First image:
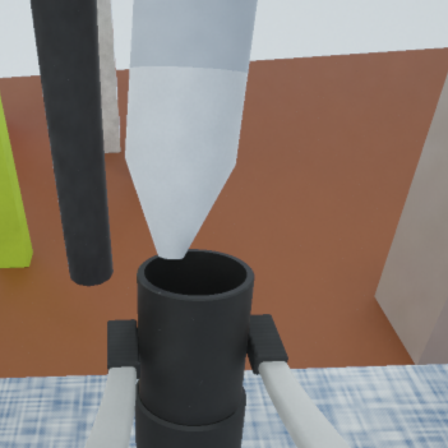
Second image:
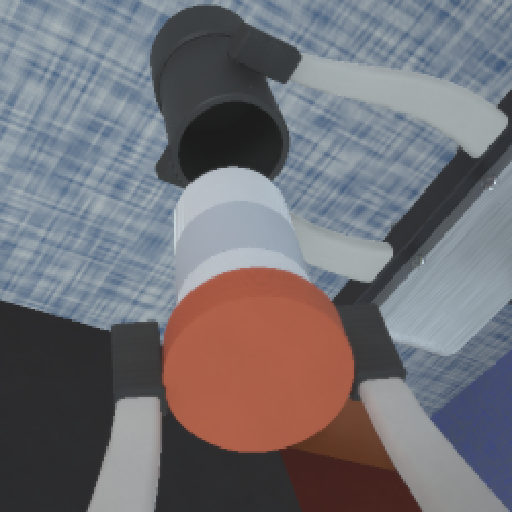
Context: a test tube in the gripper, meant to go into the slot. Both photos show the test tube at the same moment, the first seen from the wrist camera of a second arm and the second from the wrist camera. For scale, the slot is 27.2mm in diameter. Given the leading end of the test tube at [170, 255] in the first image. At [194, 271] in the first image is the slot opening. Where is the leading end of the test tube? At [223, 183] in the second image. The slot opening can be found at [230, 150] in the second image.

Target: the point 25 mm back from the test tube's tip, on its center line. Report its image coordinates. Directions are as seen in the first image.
[180, 156]

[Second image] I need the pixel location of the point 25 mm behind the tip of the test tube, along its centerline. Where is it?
[230, 222]

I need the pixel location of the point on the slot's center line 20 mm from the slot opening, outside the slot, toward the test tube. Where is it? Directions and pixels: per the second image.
[242, 190]

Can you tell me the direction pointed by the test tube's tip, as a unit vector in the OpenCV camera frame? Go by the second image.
[0.03, -0.53, 0.85]

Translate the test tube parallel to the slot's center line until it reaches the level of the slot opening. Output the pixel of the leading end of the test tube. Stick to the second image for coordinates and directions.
[220, 172]

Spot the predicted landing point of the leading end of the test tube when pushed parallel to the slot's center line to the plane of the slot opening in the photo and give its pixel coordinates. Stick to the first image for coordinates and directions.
[170, 274]

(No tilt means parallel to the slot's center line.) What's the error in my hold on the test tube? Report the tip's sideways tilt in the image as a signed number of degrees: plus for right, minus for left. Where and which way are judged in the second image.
2°

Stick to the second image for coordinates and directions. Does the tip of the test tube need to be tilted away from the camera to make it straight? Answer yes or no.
no

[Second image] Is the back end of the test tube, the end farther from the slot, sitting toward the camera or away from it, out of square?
Toward the camera

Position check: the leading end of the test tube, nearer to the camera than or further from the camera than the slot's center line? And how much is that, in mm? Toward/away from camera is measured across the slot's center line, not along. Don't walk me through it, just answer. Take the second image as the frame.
Further, 5.4 mm
